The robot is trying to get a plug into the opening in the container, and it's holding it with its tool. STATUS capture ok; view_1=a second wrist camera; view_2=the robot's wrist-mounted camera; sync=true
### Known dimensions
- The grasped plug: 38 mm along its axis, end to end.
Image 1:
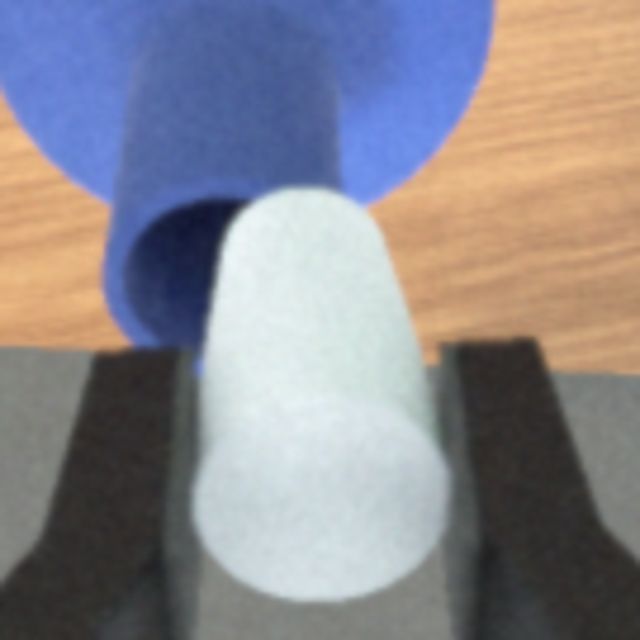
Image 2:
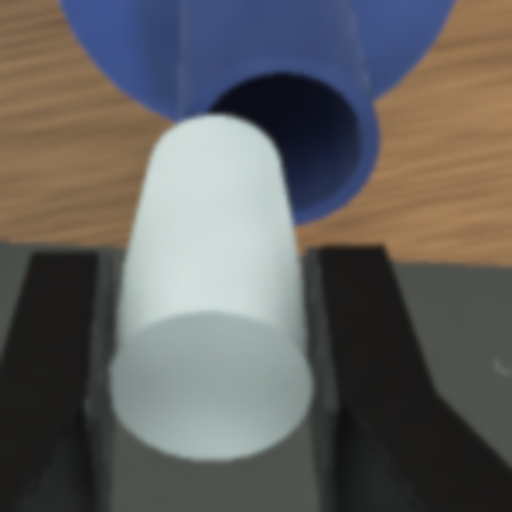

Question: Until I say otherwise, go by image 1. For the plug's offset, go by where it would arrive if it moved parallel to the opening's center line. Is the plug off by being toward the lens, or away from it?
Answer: Toward the lens, 3 mm.
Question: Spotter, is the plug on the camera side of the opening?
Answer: Yes
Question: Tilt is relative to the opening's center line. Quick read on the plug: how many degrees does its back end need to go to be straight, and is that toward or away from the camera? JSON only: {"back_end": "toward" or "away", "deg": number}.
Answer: {"back_end": "away", "deg": 4}
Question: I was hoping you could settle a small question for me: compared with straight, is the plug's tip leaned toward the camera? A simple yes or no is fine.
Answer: No
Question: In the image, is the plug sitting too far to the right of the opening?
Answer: Yes
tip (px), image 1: (304, 259)
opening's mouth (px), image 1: (224, 282)
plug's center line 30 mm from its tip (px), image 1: (318, 442)
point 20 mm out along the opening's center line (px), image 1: (218, 409)
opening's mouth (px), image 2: (279, 144)
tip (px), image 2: (214, 170)
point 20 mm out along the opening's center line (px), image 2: (290, 238)
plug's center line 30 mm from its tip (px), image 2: (211, 335)
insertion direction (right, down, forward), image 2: [-0.01, -0.49, 0.87]
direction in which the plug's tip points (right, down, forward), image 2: [0.02, -0.55, 0.84]
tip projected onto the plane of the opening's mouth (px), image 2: (214, 167)
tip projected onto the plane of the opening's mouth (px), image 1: (304, 255)
